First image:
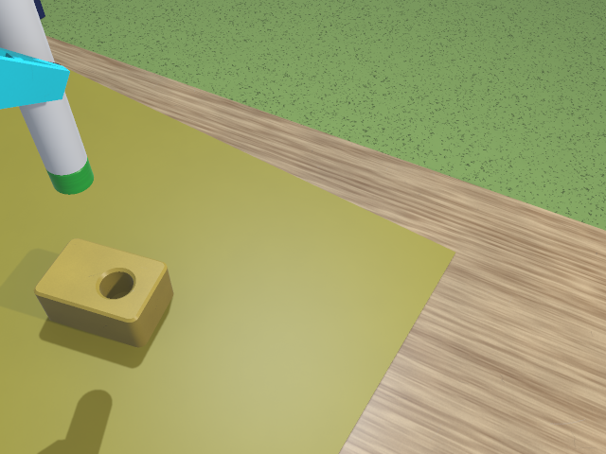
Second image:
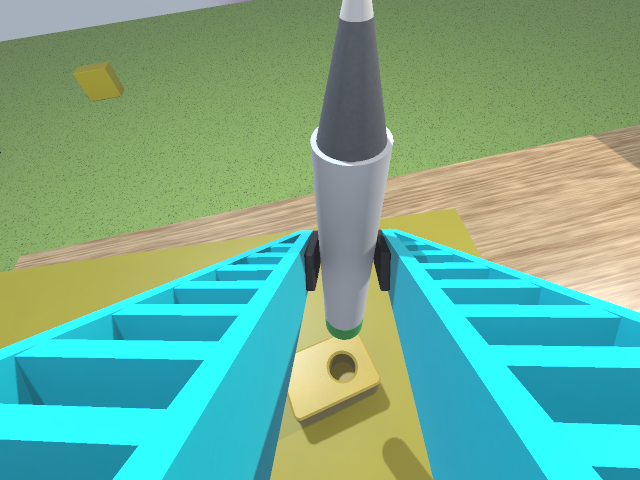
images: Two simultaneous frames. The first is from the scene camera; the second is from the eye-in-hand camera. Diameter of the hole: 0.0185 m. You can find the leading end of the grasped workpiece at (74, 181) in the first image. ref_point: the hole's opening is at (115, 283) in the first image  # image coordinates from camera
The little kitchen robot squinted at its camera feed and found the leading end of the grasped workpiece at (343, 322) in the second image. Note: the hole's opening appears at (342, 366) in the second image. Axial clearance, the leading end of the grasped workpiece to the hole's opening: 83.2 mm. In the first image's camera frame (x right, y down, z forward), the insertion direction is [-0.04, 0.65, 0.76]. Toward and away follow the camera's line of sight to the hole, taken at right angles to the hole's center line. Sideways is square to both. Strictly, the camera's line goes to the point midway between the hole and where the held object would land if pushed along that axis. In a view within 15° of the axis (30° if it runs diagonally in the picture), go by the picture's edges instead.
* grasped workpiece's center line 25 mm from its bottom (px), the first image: (57, 139)
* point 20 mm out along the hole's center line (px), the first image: (107, 261)
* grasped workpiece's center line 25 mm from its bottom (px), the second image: (344, 299)
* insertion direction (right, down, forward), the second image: [0.08, 0.61, 0.79]
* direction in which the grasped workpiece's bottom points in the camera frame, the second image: [0.05, 0.60, 0.80]
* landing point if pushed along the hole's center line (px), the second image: (346, 370)
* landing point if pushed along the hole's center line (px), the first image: (115, 288)

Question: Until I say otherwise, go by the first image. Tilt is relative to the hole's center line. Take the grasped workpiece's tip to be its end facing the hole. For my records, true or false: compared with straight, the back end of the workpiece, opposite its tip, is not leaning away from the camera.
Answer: True

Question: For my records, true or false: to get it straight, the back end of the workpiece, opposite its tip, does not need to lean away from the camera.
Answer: False

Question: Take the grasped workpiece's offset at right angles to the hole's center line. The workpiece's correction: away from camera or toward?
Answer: Away from the camera.

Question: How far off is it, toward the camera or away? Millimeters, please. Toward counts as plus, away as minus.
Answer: +3 mm

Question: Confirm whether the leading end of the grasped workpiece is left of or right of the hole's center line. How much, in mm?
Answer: 1 mm left

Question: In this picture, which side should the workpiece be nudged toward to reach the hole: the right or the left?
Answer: It should be nudged toward the right.
